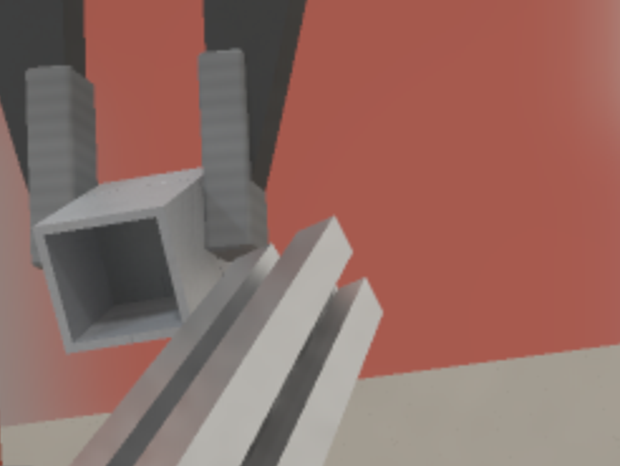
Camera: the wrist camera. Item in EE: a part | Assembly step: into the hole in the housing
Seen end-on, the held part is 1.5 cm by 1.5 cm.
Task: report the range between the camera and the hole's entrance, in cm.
21.4 cm

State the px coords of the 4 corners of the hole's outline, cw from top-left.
(43, 235), (156, 216), (183, 326), (72, 343)

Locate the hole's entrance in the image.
(114, 281)

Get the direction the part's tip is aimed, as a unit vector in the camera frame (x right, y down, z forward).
[-0.01, -0.31, 0.95]

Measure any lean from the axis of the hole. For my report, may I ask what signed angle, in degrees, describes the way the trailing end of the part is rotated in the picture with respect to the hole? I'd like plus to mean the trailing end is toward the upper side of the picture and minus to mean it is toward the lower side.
-1.7°

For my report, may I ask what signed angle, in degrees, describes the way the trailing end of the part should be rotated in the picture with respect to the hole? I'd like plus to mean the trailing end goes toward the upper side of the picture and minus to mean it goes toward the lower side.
+1.7°

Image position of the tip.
(309, 285)

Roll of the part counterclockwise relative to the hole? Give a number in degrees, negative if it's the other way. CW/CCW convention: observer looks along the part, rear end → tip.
14.5

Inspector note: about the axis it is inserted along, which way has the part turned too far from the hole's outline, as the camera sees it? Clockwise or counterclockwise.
counterclockwise

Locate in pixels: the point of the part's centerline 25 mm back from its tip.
(275, 344)

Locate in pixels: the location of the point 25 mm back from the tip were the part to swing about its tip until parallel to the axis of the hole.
(276, 338)

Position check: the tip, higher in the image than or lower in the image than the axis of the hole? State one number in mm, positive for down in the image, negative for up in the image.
-0.3

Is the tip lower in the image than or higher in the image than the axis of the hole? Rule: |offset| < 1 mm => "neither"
neither

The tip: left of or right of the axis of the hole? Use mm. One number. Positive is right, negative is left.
27.9

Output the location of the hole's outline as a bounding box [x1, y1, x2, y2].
[43, 216, 183, 343]

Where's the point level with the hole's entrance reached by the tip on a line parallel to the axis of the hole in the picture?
(314, 278)

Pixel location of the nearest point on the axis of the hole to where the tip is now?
(105, 288)
